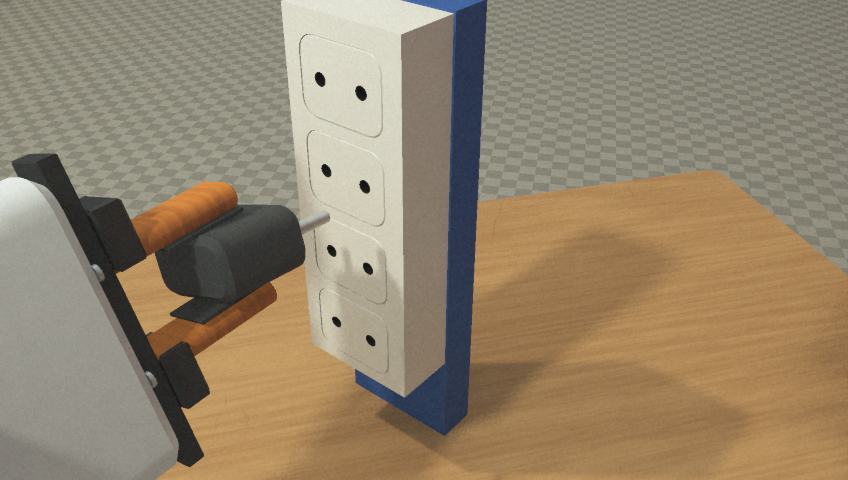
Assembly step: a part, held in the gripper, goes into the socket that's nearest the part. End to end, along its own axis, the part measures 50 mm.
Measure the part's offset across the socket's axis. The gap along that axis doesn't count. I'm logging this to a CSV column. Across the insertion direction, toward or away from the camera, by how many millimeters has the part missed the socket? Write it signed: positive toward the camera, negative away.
1.9
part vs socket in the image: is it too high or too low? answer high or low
low
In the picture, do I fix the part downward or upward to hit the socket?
Fix it upward in the picture.
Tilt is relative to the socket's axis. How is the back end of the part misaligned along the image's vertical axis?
Tilted up
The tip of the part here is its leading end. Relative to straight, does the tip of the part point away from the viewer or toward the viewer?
away
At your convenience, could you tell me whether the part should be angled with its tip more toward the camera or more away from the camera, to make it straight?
Toward
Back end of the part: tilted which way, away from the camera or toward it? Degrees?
Toward the camera, 3.9°
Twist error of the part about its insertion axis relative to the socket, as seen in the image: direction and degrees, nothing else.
counterclockwise 19.0°
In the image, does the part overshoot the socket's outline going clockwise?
No.
